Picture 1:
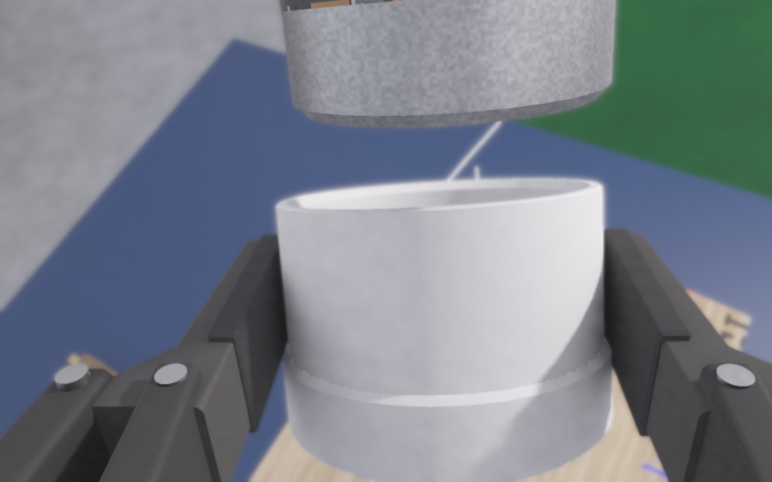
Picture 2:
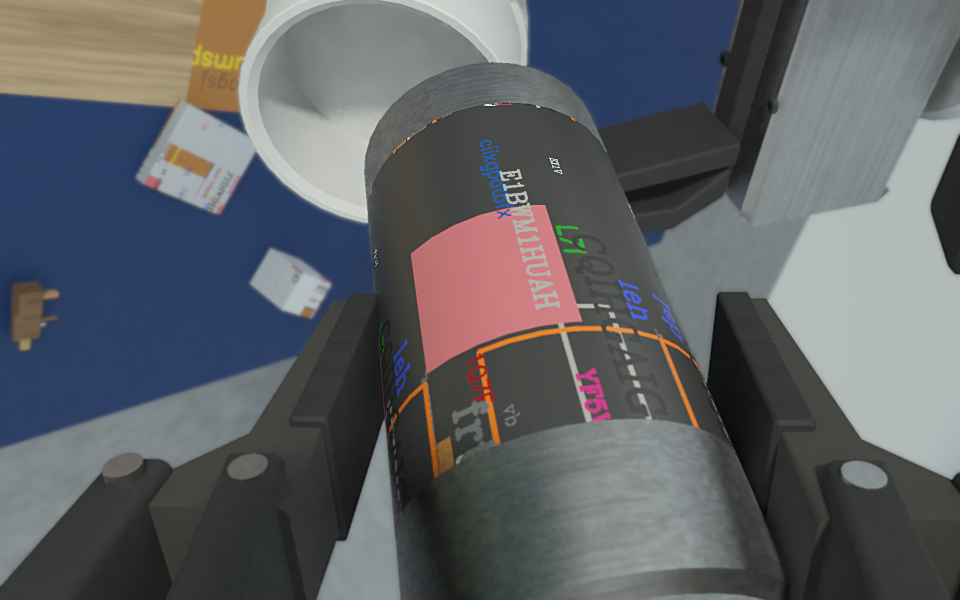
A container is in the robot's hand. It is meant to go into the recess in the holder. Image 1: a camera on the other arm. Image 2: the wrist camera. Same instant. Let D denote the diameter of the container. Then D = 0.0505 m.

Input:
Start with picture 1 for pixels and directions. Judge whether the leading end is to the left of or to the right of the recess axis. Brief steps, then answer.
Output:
Leading end at [447, 100], recess at [435, 191]
Gap along the axis ≈ 16.7 mm
Pushed straight in, it lands at [452, 201]
Its miss has a component of 17.0 px right
Scale that way ≈ 5.32 px/mm
Offset = 17.0 / 5.32 = 3.2 mm
Answer: Right
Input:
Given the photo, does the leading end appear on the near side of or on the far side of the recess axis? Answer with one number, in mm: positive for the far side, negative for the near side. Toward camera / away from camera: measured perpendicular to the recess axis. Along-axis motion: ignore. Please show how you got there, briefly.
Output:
Picture 1: leading end at [447, 100], recess at [435, 191]
Picture 2: leading end at [481, 162], recess at [379, 124]
Let g be the gap along the axis, d the offset away from picture 1's camera, and s the offset to the right in picture 1
s ≈ 3.2 mm
In picture 1 it looks 14.8 mm out along the axis: 1.0 g + 0.08 d = 14.8
In picture 2 it looks 22.9 mm across the axis (right is positive): -0.96 d - 0.27 s = 22.9
Solving: g = 16.8 mm, d = -24.8 mm
Answer: -24.8
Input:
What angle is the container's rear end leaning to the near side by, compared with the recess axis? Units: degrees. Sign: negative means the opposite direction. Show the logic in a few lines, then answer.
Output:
Leading end at [447, 100]
10 mm back along its center line: [445, 36]
If it were straight, that would be at [444, 37]
The difference has a component of 2.1 px to the near side
At about 1.05 px/mm, that's 2.1 / 1.05 = 2.0 mm
Its rear end leans asin(2.0 / 10) = 12° that way, so its leading end points to the far side
Answer: +12
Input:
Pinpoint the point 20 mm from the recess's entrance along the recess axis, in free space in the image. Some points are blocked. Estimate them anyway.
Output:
[429, 93]
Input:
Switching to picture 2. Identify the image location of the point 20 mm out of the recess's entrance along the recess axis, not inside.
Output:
[366, 178]
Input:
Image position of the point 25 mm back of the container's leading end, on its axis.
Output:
[500, 241]
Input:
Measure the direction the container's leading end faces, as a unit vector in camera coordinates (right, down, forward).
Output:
[-0.15, -0.74, 0.66]
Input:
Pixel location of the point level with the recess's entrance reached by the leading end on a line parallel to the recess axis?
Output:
[484, 116]
